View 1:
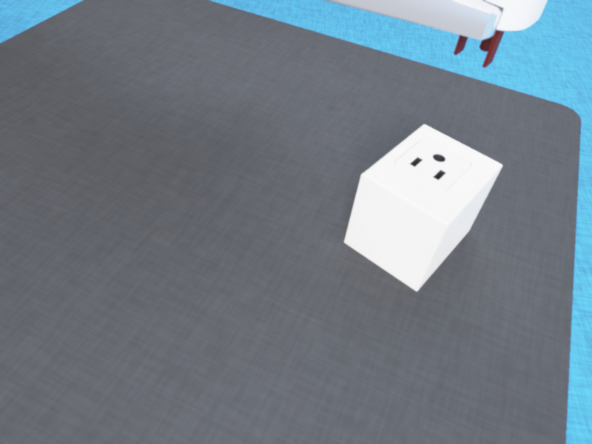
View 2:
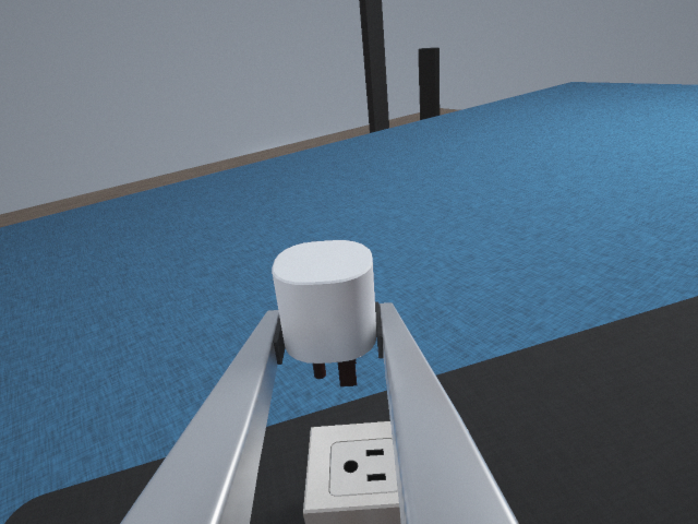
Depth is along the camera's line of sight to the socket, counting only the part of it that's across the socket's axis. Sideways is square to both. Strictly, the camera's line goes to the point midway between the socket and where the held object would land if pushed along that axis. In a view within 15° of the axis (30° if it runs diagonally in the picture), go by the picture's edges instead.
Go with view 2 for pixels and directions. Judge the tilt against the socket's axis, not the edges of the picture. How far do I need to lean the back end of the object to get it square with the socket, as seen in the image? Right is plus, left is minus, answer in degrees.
-2°

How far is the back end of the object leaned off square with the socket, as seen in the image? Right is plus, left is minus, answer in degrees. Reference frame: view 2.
2°

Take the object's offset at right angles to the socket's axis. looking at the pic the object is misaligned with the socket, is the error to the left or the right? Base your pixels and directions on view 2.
to the left
